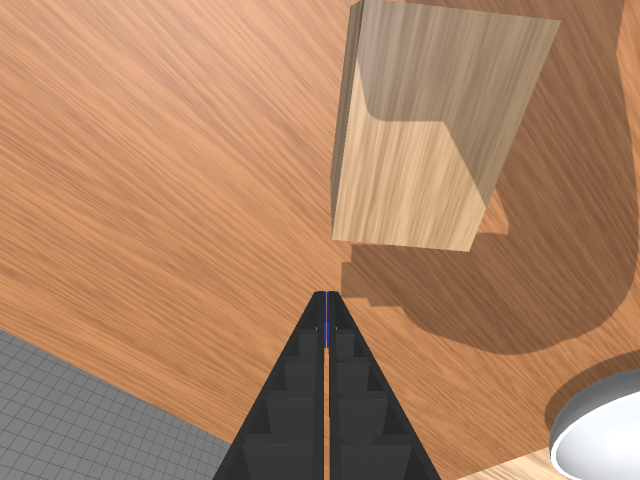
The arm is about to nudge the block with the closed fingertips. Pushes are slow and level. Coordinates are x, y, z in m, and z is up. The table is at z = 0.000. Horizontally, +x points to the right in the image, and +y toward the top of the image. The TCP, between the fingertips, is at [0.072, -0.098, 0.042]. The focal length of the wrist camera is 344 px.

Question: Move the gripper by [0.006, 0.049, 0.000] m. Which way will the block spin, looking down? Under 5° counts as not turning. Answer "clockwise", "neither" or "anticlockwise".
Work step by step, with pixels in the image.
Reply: The push goes from [326, 303] to [348, 184].
In the image, it goes mostly up.
The center of mass is at [407, 124]. Projected to the push's height, it's at [418, 138].
The push's line passes left of the center of mass.
Pushing up, left of the center of mass, turns it clockwise.
Answer: clockwise

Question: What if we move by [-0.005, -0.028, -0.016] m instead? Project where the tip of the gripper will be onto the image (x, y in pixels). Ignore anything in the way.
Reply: [314, 324]

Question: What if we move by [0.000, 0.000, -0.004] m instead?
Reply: [326, 296]
